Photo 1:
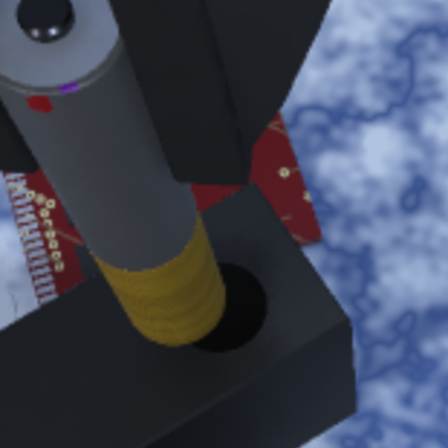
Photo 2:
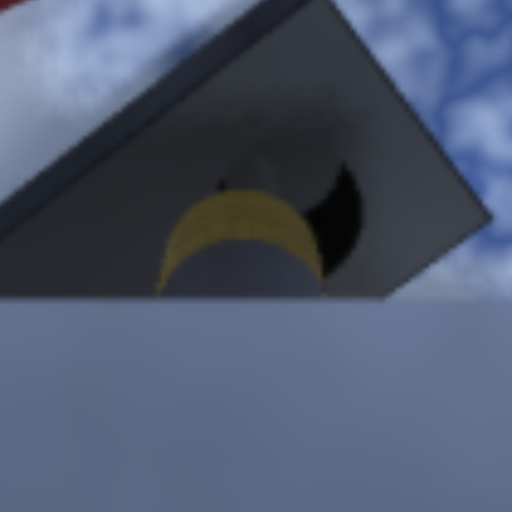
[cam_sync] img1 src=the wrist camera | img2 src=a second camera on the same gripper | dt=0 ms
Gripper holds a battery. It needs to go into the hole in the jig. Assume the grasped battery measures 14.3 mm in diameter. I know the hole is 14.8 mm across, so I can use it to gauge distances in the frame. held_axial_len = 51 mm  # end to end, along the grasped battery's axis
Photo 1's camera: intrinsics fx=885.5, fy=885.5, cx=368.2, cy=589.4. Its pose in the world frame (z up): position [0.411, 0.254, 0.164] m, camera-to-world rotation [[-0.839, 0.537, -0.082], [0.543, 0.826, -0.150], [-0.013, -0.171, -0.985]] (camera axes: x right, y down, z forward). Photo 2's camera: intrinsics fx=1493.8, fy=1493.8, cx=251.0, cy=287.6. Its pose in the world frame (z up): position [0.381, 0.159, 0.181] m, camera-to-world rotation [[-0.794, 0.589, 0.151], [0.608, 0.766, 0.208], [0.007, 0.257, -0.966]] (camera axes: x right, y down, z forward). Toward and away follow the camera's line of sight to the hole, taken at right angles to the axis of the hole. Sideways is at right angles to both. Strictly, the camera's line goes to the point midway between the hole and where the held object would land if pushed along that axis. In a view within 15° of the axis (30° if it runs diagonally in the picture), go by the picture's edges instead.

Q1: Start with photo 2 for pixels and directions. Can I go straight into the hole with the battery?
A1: No. Shift the battery 4 mm to the right and 3 mm toward the top of the picture. Then guide it straight in.
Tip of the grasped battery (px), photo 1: [176, 299]
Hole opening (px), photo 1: [219, 307]
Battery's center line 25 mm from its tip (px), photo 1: [127, 193]
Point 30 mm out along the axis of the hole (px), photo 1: [174, 184]
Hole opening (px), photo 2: [287, 214]
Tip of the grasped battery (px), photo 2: [241, 263]
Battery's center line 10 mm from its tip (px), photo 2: [242, 291]
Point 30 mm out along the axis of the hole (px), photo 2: [299, 294]
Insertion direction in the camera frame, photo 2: [-0.01, -0.26, 0.97]
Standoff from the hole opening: 7 mm
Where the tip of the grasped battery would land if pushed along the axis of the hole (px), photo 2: [241, 245]
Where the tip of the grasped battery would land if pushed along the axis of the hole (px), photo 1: [187, 323]
